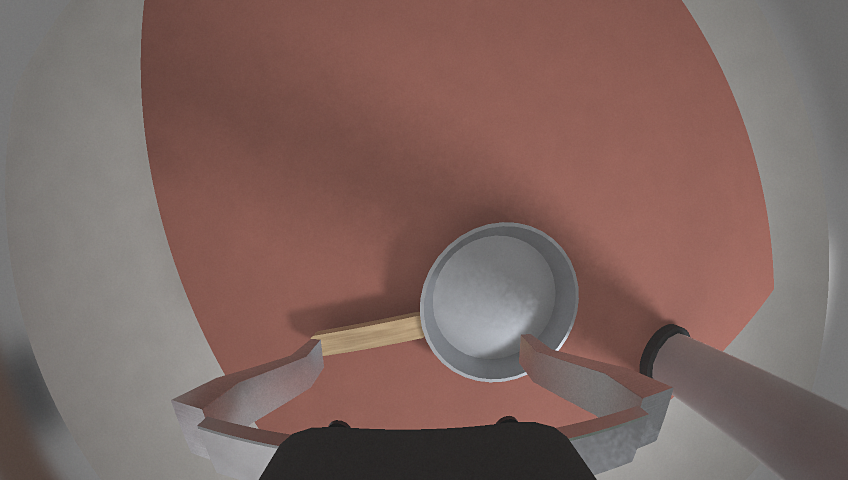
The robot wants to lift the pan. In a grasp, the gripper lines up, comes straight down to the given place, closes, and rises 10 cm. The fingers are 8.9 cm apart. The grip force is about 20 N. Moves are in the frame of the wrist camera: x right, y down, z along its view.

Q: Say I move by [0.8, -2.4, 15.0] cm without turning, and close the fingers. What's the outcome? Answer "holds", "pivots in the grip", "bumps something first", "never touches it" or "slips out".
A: pivots in the grip
